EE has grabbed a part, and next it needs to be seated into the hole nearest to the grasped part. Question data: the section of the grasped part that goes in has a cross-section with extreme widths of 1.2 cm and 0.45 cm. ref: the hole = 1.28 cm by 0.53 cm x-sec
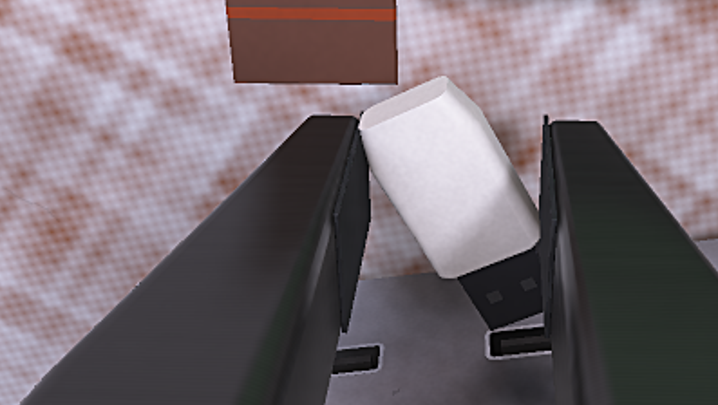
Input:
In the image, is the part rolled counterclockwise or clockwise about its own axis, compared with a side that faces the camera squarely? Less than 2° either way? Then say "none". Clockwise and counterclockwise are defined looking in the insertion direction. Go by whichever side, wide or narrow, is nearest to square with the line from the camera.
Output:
clockwise
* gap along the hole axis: 6.0 mm
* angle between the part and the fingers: 90°
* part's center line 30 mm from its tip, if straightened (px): (503, 129)
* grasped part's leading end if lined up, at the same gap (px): (528, 308)
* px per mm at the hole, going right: 6.8
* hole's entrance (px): (532, 340)
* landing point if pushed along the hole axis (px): (532, 339)
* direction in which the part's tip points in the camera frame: [0.45, 0.79, 0.42]
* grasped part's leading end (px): (528, 308)
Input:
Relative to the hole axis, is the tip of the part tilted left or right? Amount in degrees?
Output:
right, 19°
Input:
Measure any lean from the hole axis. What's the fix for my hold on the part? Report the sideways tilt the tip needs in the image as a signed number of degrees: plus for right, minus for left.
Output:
-19°
